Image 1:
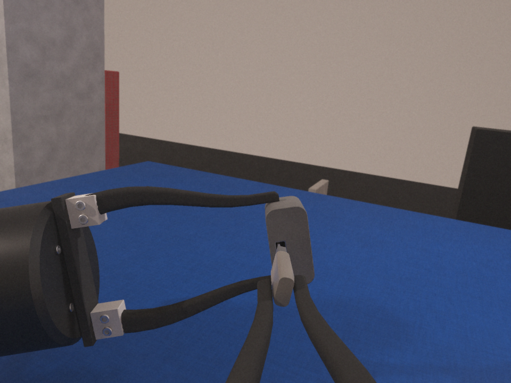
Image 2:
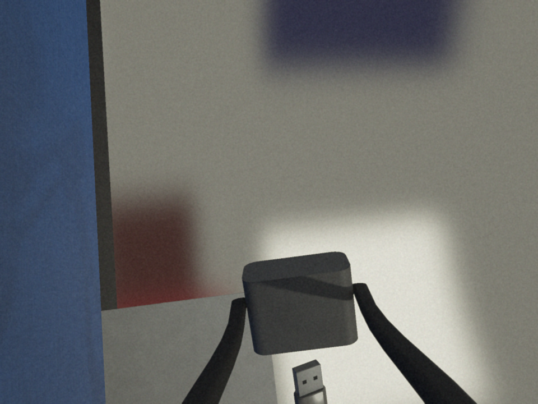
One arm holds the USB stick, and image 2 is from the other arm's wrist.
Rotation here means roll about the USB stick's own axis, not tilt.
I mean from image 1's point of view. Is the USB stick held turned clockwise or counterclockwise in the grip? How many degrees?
clockwise, 22 degrees
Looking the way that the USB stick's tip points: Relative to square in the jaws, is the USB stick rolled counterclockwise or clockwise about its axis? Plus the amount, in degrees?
clockwise, 22 degrees
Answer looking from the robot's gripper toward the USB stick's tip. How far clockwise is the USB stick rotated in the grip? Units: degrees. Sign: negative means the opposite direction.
+22
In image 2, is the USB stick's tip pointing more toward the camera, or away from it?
toward
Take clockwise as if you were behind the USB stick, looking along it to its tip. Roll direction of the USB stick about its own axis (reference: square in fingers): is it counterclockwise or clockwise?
clockwise
